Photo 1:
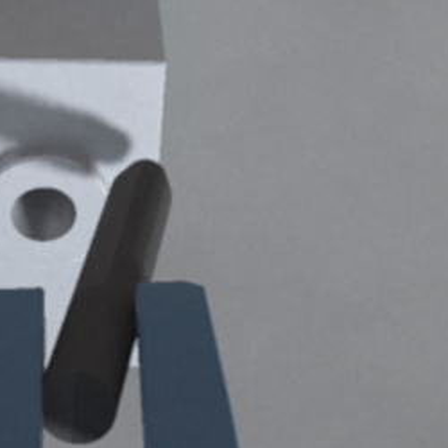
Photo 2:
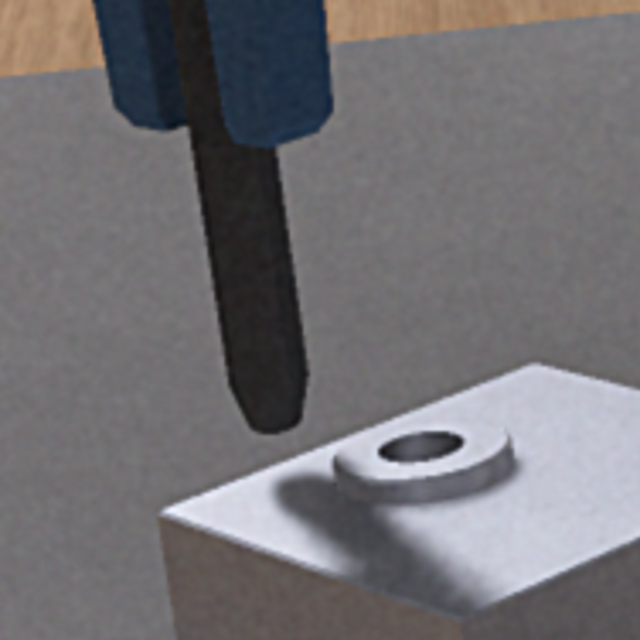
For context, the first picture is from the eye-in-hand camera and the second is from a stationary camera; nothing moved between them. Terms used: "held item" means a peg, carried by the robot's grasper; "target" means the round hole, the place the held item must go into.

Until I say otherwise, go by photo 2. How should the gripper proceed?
Swing the peg's rear end 14° farther from the camera, pivoting on its leading end. Move the peg 12.8 mm right and 5.6 mm closer to the camera. Then slide it straight in.
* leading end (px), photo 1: (146, 178)
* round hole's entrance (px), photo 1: (43, 214)
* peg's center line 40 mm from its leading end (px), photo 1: (85, 376)
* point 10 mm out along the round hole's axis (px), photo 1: (42, 267)
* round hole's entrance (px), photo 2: (421, 446)
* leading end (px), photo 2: (274, 418)
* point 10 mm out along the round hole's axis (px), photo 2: (407, 341)
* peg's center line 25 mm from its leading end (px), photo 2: (239, 180)
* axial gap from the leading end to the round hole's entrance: 2.7 mm
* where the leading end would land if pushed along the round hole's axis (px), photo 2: (278, 446)
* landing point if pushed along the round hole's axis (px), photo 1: (144, 165)
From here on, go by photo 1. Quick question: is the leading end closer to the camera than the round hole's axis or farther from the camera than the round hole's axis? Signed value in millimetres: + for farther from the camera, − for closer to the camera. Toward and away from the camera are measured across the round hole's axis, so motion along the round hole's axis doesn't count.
-6.4
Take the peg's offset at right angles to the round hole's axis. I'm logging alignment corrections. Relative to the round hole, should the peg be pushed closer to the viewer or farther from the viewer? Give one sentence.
It should be pushed farther from the viewer.
